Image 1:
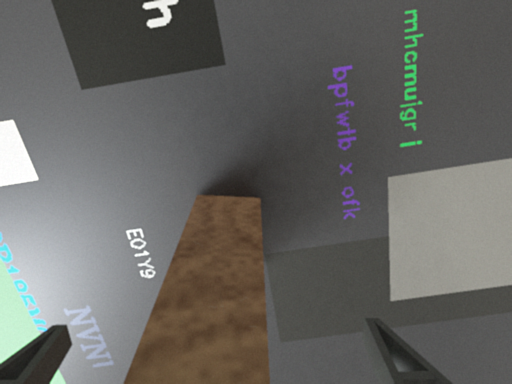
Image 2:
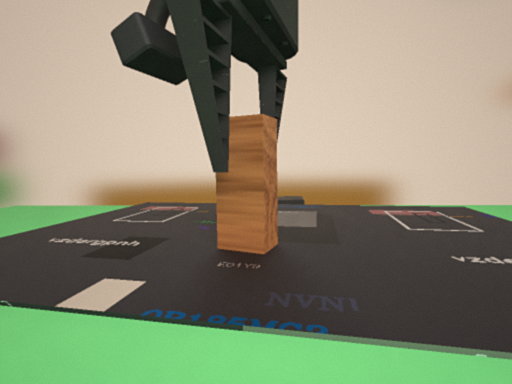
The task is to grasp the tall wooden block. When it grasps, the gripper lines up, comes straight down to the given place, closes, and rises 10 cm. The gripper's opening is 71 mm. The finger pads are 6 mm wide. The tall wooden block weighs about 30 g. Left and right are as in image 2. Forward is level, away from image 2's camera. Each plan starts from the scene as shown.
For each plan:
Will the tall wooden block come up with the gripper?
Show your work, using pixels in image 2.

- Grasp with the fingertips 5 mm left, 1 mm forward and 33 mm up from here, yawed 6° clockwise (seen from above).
Open fingertips: (203, 103) and (264, 121)
Their height above the table: 79 mm
Way in: clear.
Between the pads: nothing. They close 3 mm short of it.
Answer: No

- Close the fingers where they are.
Open fingertips: (222, 172) and (267, 168)
Their height above the table: 46 mm
Way in: clear.
The fingers overlap it by 30 mm from their tips.
Width at the pads: 22 mm
Once gripped, the pads press on it head-on.
Weight: about 30 g
Center of mass: (247, 183), 2 mm horizontally from the middle of where it's gripped
The pads can hold that.
Answer: Yes

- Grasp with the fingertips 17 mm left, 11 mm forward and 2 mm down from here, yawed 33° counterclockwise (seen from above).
Open fingertips: (217, 172) and (230, 175)
Their height above the table: 44 mm
Way in: clear.
The fingers overlap it by 32 mm from their tips.
They only catch its edge, so the first finger pushes it aside.
Answer: No
